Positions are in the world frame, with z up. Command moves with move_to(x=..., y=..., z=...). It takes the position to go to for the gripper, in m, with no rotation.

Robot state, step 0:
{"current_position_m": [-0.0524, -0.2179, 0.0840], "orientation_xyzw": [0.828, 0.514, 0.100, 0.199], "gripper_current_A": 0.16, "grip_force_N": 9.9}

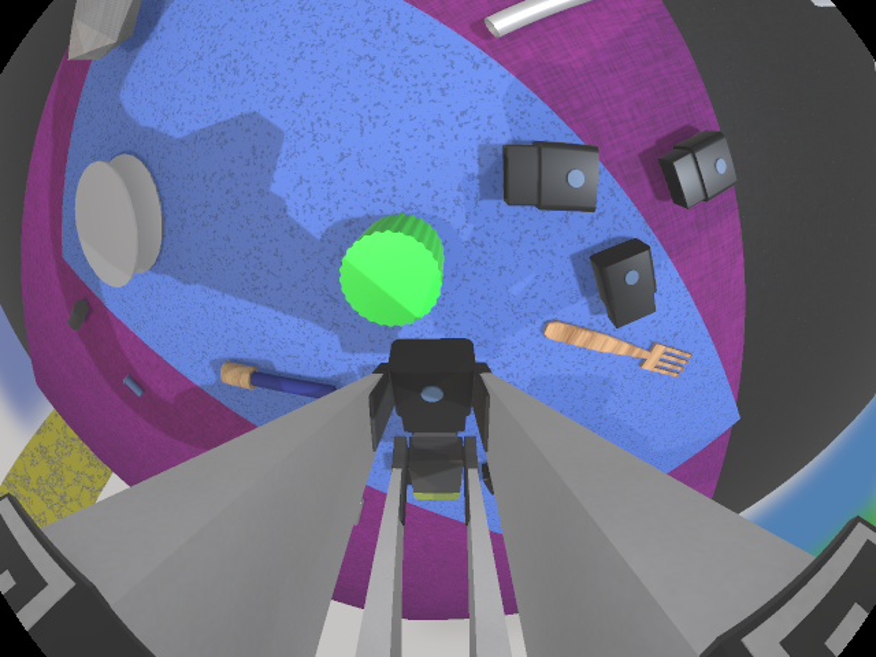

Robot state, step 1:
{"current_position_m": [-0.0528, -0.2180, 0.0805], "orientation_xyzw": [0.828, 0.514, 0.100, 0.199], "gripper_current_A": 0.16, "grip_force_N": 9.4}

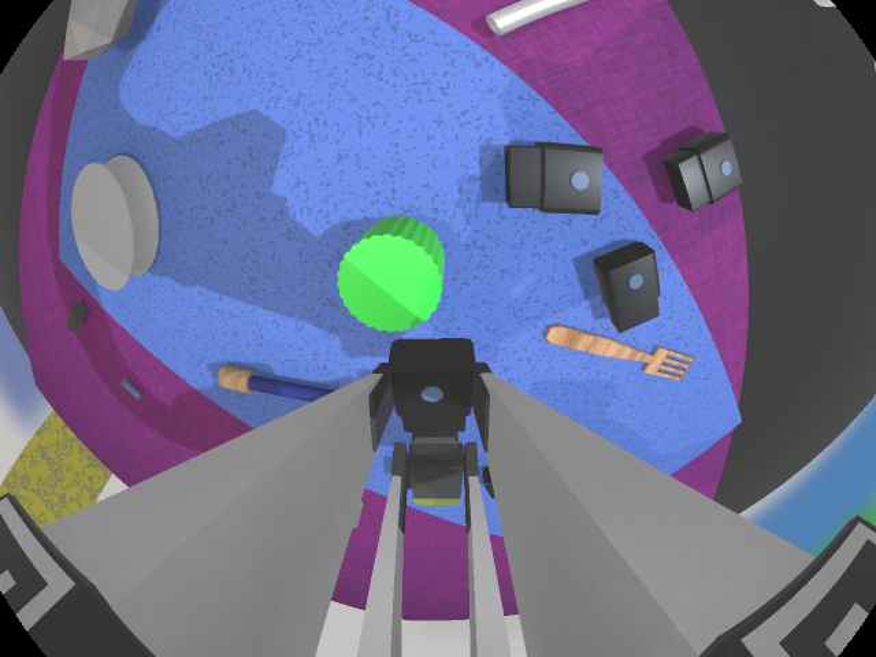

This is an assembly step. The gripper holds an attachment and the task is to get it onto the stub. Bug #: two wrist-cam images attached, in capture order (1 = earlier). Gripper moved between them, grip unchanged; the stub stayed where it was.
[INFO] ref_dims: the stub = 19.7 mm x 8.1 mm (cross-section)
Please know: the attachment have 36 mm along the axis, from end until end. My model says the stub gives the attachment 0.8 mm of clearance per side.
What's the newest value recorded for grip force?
9.4 N
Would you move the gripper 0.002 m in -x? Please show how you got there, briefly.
Now at [-0.0528, -0.2180, 0.0805]
Move by [-0.0020, 0.0000, 0.0000]
x: -0.0528 - 0.0020 = -0.0548
y: -0.2180 + 0.0000 = -0.2180
z: 0.0805 + 0.0000 = 0.0805
Final answer: move_to(x=-0.0548, y=-0.2180, z=0.0805)
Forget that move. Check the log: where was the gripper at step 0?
[-0.0524, -0.2179, 0.0840]
